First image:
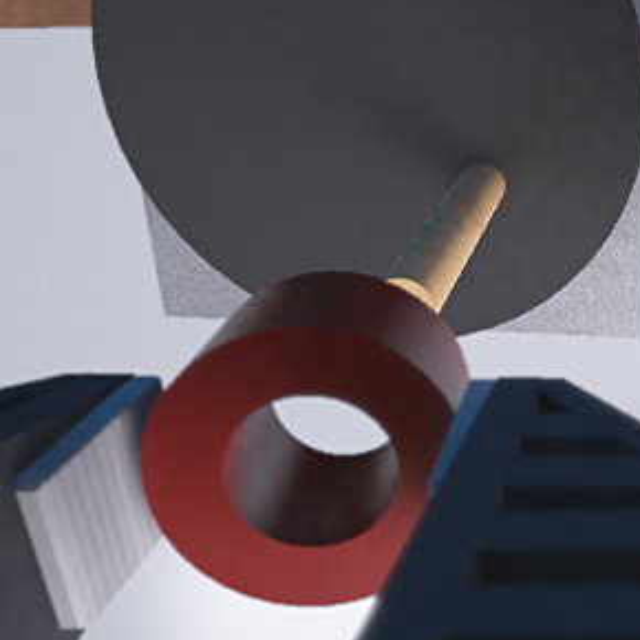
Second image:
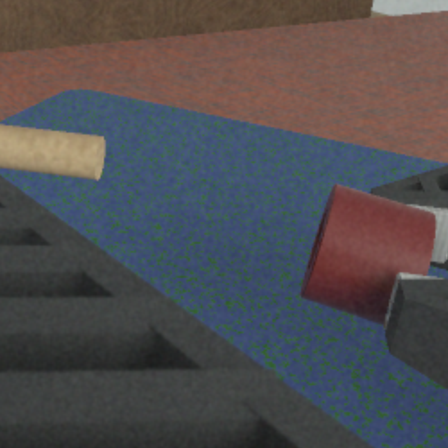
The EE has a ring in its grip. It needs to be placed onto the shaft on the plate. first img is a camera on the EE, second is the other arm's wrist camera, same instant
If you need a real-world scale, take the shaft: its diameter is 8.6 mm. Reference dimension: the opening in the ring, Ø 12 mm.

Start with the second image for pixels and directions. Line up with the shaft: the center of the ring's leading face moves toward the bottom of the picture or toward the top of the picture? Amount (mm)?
Up, 10.5 mm
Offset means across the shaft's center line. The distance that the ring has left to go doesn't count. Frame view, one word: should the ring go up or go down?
up
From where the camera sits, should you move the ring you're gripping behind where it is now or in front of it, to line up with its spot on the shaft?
Behind
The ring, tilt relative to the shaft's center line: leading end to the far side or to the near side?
Far side
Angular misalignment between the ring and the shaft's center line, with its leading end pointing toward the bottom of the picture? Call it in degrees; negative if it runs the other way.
-10
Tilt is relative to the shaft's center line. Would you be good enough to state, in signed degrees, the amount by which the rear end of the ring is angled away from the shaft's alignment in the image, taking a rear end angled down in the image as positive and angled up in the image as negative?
+10°
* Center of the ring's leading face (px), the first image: [343, 392]
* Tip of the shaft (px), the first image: [402, 309]
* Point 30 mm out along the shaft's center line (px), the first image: [335, 412]
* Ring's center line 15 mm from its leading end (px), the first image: [318, 458]
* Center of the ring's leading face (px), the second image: [317, 240]
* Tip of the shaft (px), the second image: [100, 158]
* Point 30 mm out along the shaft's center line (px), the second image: [253, 176]
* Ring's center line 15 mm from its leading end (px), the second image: [397, 265]
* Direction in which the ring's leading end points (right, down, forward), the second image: [-0.94, -0.29, 0.20]
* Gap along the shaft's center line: 43.2 mm
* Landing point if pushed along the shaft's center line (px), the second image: [92, 211]
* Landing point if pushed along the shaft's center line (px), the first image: [439, 246]
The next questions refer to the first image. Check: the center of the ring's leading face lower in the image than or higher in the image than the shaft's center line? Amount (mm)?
Higher, 8.6 mm
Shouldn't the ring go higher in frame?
No
